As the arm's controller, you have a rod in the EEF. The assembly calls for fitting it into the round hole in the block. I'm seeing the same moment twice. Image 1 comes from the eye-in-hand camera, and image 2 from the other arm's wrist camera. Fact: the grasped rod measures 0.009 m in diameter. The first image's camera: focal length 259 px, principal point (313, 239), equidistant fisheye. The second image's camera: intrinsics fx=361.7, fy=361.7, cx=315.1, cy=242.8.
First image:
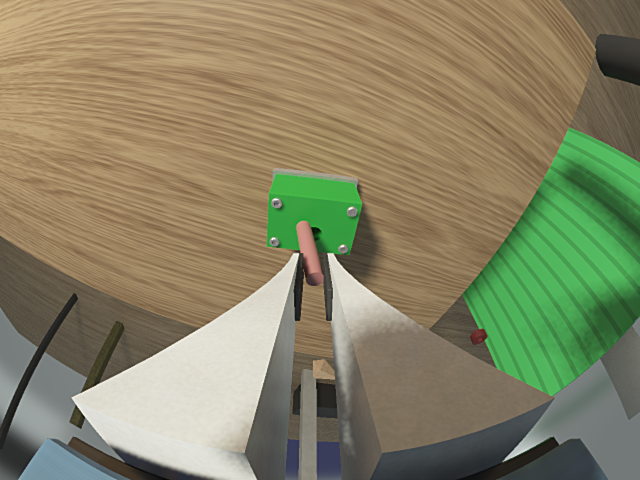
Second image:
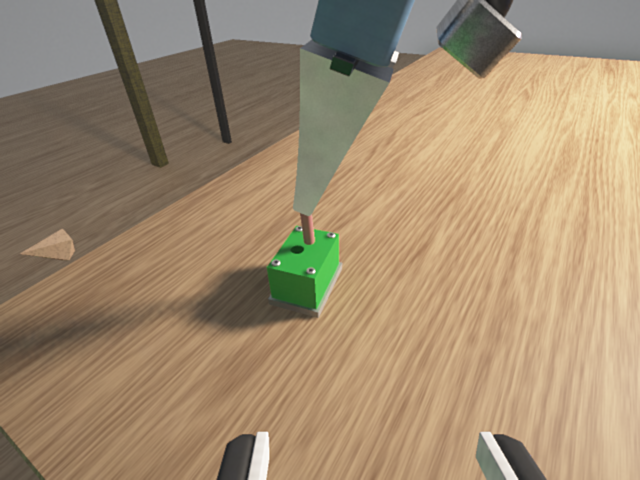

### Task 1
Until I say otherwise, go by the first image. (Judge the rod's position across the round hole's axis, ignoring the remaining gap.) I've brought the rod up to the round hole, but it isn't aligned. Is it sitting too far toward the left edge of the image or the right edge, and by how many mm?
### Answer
The left edge, 6.6 mm

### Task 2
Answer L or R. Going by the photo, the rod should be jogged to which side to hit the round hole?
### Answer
R

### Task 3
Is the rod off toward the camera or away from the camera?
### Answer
toward the camera

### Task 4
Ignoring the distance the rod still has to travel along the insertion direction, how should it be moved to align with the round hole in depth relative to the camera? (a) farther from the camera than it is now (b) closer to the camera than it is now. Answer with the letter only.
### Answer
a

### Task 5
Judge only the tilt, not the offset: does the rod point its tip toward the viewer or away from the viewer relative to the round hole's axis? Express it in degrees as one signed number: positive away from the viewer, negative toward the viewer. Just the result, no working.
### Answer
1

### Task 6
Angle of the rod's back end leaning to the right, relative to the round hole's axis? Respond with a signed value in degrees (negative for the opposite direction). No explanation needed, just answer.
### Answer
8

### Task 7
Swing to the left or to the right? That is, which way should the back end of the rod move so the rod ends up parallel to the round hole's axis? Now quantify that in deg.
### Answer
8° left
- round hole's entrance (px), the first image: (313, 234)
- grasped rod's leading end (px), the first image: (303, 227)
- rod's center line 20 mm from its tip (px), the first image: (307, 245)
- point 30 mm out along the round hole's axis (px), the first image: (313, 263)
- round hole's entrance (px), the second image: (297, 249)
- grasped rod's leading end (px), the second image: (309, 241)
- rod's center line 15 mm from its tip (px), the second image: (307, 227)
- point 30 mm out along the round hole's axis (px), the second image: (294, 219)
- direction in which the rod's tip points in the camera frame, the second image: [0.07, 0.68, 0.73]
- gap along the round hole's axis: 5.2 mm
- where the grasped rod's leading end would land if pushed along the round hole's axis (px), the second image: (309, 245)
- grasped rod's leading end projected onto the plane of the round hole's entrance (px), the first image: (303, 222)

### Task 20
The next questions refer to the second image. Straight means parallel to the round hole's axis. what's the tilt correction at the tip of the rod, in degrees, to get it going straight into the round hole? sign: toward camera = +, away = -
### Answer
+8°

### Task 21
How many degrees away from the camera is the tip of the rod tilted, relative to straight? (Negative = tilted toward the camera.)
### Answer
8°
